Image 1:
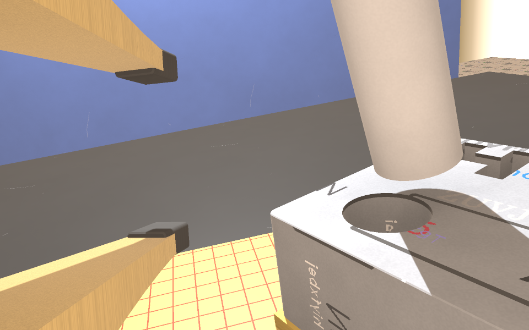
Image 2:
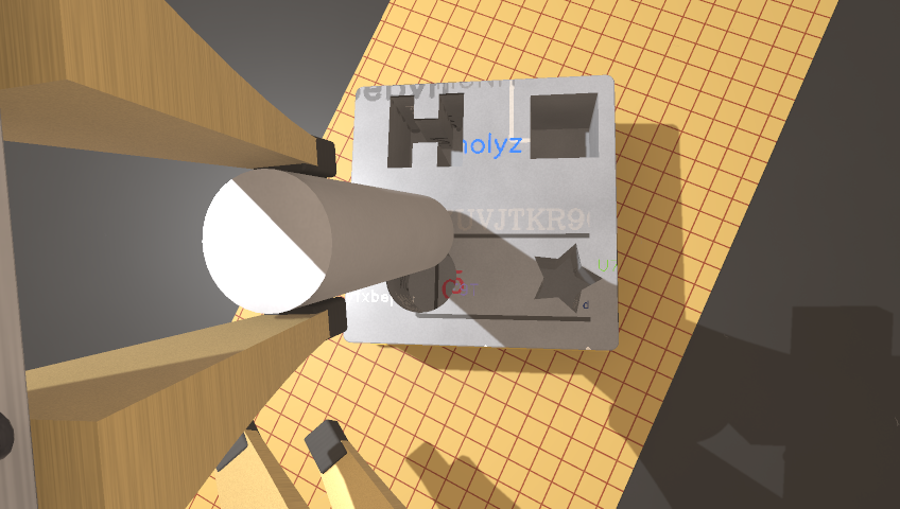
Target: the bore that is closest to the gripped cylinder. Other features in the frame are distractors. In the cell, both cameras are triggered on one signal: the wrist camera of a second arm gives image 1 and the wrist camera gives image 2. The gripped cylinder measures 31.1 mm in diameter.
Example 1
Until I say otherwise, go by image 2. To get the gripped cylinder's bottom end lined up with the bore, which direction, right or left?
Left
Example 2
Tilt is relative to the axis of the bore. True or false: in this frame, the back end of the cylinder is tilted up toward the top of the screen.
False
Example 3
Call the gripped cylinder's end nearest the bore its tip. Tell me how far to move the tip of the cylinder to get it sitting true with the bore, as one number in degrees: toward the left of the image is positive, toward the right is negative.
5°
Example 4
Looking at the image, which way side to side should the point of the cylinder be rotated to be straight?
Left
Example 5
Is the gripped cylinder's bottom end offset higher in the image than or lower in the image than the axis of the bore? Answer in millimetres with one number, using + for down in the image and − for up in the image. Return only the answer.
-16.5
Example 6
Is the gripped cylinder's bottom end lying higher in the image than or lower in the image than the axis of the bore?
Higher
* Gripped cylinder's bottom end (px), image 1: (416, 159)
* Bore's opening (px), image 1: (385, 211)
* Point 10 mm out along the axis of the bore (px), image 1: (385, 185)
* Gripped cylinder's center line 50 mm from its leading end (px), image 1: (387, 23)
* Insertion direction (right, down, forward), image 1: [0.13, 0.93, 0.34]
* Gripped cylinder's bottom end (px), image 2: (417, 232)
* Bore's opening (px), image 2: (420, 276)
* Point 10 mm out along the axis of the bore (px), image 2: (415, 274)
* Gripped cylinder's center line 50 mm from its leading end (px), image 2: (371, 235)
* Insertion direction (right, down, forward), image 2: [0.16, 0.14, 0.98]
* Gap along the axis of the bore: 15.2 mm
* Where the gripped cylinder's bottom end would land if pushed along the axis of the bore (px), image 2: (424, 238)
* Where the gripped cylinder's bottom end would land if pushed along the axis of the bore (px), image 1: (416, 196)
